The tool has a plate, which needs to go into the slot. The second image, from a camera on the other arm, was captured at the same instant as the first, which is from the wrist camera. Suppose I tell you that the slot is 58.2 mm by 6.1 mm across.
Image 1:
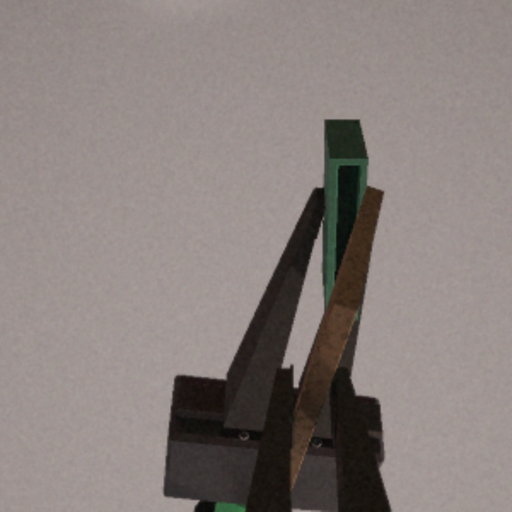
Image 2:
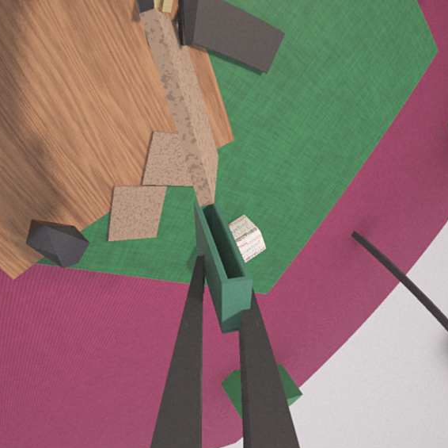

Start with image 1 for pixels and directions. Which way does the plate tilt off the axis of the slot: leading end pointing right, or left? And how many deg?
Right, 10°
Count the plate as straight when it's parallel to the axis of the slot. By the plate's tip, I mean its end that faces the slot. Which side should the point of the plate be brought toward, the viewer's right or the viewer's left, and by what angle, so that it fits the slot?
The viewer's left, 10°
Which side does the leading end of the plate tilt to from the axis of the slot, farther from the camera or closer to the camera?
Farther
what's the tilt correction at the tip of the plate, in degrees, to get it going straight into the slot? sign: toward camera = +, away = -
+10°
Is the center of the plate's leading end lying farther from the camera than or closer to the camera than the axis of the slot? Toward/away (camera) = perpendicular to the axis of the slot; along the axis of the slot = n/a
Closer
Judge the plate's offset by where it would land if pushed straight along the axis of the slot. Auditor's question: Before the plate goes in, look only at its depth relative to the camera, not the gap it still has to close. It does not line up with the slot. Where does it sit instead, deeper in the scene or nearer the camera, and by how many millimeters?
Nearer the camera, 6.5 mm
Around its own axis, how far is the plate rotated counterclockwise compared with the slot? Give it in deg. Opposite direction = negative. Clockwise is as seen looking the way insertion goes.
-14
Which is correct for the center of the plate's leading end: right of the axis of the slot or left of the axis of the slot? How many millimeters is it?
Left, 0.6 mm
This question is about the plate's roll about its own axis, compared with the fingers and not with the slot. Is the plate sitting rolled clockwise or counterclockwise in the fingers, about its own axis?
Clockwise
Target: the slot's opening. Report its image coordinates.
(345, 245)
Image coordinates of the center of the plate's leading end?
(346, 273)
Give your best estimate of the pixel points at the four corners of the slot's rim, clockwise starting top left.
(338, 166), (358, 166), (350, 313), (333, 313)
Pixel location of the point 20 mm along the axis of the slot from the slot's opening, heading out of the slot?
(349, 281)
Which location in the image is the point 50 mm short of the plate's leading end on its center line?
(319, 371)
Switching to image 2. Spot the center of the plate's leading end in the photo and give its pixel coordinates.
(210, 176)
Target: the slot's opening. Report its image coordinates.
(218, 233)
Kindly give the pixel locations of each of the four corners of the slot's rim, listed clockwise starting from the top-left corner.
(199, 202), (211, 201), (243, 275), (227, 277)
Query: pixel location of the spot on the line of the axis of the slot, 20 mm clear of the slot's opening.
(217, 192)
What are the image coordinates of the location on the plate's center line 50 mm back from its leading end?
(176, 59)
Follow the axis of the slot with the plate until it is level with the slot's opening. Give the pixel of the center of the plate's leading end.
(212, 225)
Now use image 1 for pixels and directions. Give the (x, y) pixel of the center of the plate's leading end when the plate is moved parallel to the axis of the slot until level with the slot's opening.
(341, 228)
